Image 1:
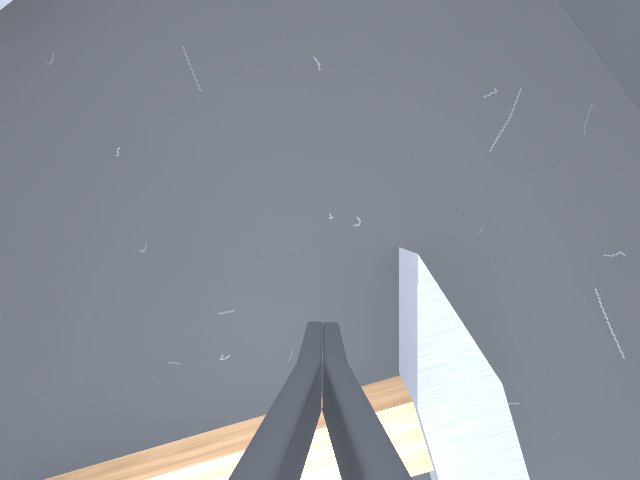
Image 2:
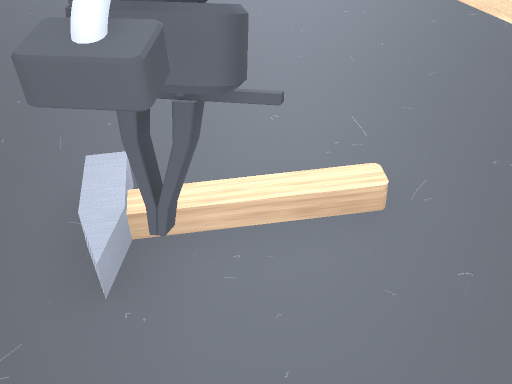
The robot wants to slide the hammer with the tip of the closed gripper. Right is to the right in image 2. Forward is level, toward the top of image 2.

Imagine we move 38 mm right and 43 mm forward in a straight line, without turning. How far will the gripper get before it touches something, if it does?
All the way
